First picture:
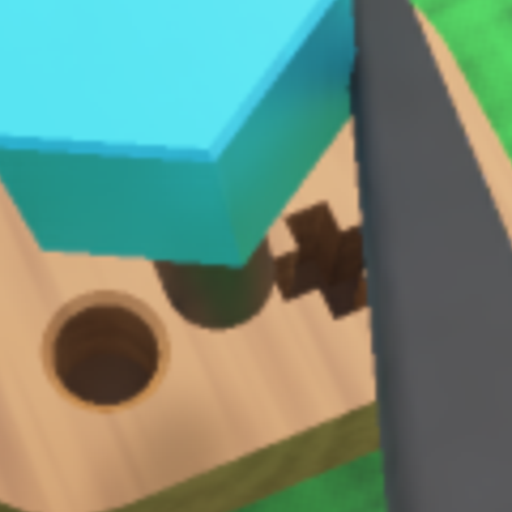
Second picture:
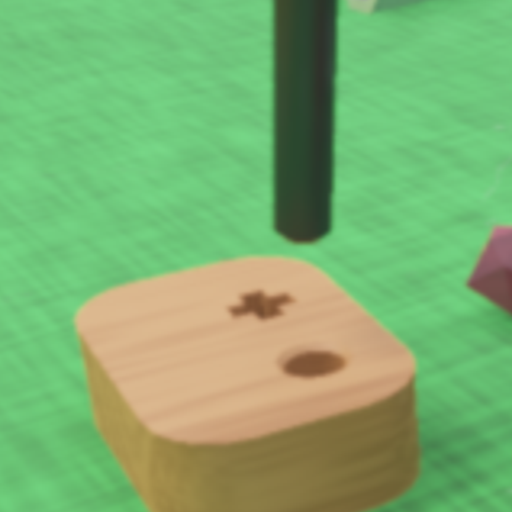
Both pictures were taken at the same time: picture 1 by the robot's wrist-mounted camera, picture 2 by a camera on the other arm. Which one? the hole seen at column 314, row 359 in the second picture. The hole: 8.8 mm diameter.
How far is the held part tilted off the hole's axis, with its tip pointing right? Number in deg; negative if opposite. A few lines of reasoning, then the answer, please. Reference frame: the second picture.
Tip at (302, 235)
30 mm back along its center line: (305, 31)
If it were straight, that would be at (281, 21)
The difference has a component of 22.3 px right
At about 7.82 px/mm, that's 22.3 / 7.82 = 2.9 mm
Its back end leans asin(2.9 / 30) = 6° that way, so its tip points left
Answer: -6

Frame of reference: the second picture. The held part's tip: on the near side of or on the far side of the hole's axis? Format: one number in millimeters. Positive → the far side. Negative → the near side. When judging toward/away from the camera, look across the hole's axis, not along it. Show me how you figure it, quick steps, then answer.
The second picture: tip at (302, 235), hole at (314, 359)
The first picture: tip at (220, 280), hole at (105, 350)
Let g be the gap along the axis, d the offset away from the second picture's camera, and s the offset to the right in the second picture
s ≈ 0.0 mm
In the second picture it looks 17.4 mm out along the axis: 0.88 g + 0.47 d = 17.4
In the first picture it looks 8.9 mm across the axis (right is positive): 1.0 d + 0.01 s = 8.9
Solving: g = 15.0 mm, d = 8.9 mm
Answer: 8.9

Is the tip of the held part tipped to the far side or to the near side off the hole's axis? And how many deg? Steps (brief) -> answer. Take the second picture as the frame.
If it were straight, the held part would be seen about 67° from end-on
It's seen about 60° from end-on
Its back end leans 67 - 60 = 7° to the near side, so its tip points to the far side
Answer: far side, 7°
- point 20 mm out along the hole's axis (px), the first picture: (102, 260)
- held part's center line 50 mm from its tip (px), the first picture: (142, 38)
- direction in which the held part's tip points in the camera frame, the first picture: [0.12, 0.33, 0.94]
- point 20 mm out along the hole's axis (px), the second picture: (301, 227)
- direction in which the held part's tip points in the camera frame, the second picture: [-0.09, 0.81, 0.58]
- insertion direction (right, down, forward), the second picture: [0.02, 0.87, 0.49]
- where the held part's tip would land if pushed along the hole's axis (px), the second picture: (311, 330)
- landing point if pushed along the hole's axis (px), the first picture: (213, 346)
